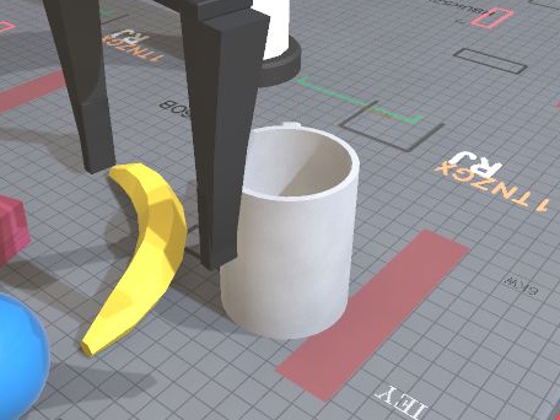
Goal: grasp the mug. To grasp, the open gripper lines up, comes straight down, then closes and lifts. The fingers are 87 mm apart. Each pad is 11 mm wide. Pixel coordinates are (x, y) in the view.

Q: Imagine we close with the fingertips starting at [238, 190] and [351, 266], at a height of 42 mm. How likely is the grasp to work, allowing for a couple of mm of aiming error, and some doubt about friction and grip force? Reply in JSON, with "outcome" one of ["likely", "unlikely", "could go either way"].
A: {"outcome": "likely"}
